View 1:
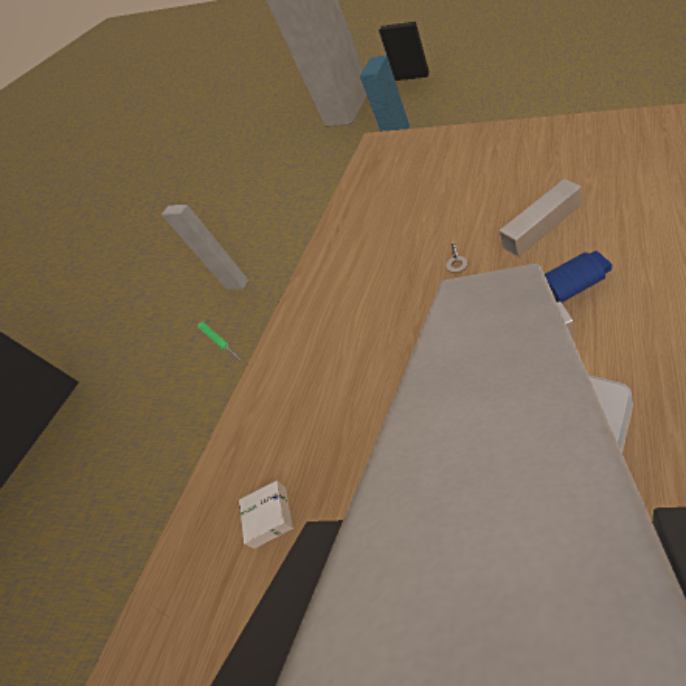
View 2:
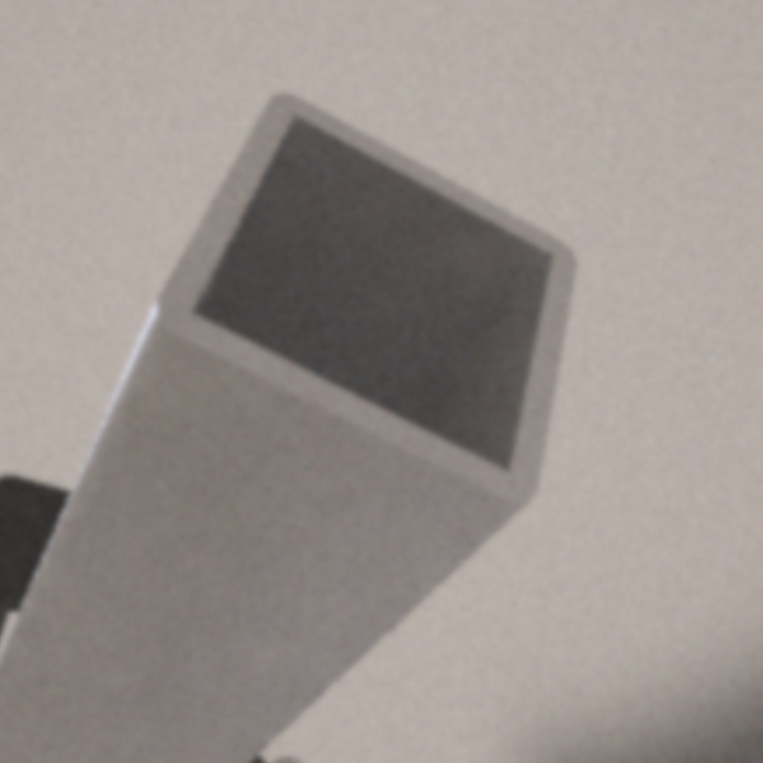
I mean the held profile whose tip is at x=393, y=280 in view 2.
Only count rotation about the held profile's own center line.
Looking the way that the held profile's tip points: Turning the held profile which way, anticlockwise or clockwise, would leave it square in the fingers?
clockwise
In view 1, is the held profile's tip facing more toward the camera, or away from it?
away
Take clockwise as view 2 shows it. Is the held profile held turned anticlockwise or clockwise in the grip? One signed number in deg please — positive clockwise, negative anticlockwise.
8.3
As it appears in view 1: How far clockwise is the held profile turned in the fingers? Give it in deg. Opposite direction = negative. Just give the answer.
-8.3
